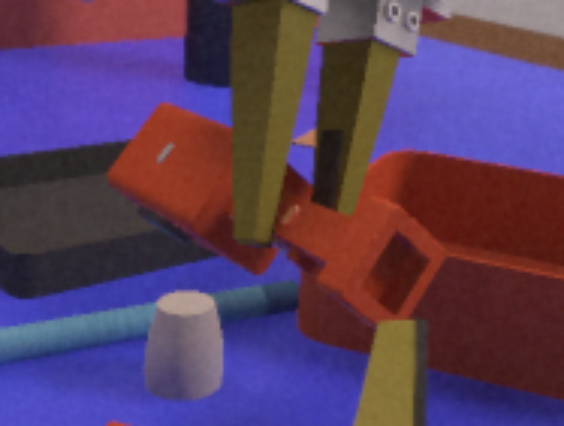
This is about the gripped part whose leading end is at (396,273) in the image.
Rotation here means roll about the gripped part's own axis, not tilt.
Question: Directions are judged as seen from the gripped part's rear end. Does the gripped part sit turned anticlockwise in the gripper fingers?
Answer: Yes

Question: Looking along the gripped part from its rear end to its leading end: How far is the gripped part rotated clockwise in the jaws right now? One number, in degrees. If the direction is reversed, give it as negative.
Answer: -20

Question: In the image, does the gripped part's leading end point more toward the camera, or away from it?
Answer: Toward

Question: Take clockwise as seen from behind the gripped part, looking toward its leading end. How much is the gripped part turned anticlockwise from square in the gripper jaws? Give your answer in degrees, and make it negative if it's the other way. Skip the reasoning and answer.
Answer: 20

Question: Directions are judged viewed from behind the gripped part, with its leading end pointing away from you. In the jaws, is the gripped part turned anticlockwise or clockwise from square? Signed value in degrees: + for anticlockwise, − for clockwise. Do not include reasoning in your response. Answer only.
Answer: 20
